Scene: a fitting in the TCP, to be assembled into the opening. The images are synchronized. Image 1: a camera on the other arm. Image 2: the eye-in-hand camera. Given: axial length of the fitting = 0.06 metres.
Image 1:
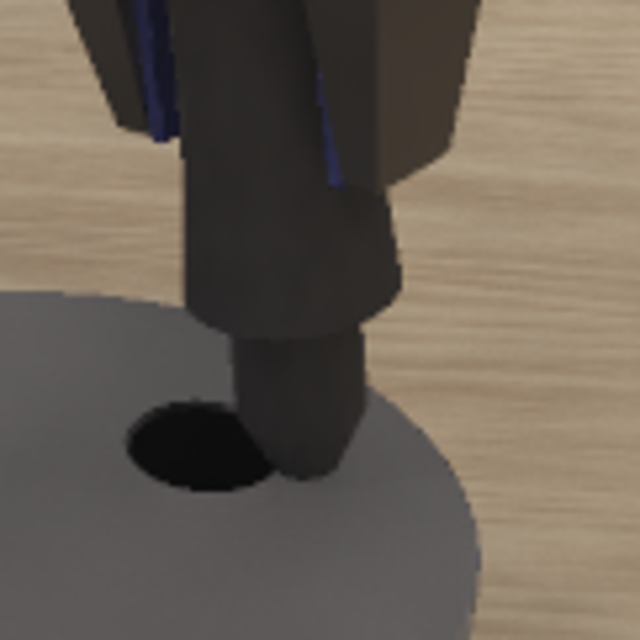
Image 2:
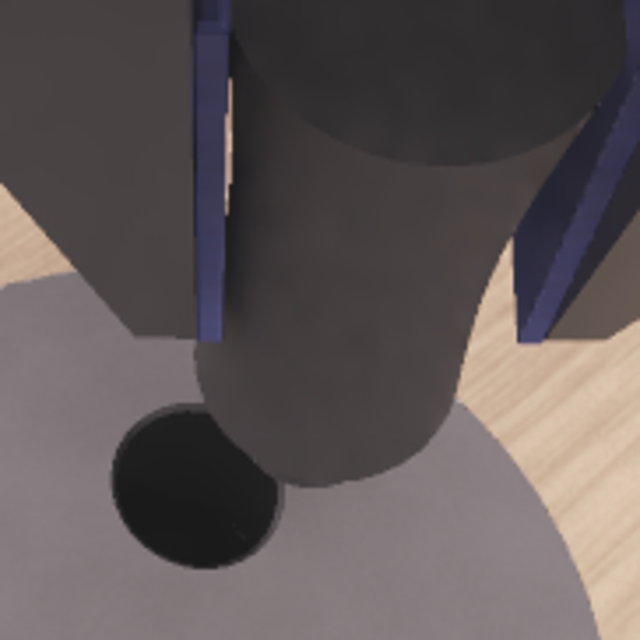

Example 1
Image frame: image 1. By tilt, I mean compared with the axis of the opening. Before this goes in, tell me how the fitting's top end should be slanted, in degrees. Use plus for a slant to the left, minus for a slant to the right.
-9°

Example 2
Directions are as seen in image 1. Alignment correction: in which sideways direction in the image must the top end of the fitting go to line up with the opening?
Right

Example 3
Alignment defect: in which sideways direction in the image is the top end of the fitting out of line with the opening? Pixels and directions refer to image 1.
Left

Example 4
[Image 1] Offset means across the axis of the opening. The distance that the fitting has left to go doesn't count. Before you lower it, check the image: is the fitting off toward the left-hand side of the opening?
No

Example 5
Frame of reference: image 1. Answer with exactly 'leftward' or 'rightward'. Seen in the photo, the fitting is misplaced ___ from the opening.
rightward

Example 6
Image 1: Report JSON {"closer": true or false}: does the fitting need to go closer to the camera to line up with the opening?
{"closer": false}

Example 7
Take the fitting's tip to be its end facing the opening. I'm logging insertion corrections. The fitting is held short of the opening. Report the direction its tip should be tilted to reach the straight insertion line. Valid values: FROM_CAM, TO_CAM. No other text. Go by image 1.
FROM_CAM

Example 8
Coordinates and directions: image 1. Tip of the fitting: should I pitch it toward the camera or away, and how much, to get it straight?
Away, 4°
